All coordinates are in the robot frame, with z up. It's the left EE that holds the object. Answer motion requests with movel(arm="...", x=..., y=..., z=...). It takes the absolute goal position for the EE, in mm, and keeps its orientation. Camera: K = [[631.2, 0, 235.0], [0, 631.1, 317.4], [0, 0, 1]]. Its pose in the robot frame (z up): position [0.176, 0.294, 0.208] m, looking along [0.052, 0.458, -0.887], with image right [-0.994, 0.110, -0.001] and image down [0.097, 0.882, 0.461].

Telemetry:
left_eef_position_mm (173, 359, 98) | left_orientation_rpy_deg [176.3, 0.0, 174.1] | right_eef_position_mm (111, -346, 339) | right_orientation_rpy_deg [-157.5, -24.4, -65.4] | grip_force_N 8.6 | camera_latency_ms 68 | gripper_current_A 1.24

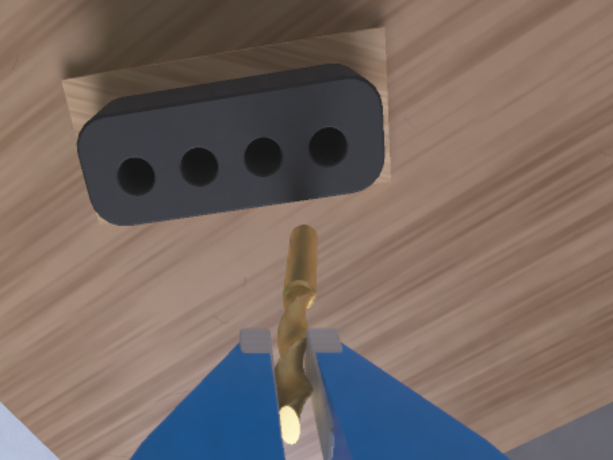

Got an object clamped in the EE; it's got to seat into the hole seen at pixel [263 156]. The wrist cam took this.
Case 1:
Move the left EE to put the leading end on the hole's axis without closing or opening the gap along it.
movel(arm="left", x=183, y=335, z=98)
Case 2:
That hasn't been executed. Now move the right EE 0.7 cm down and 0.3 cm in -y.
movel(arm="right", x=111, y=-349, z=332)
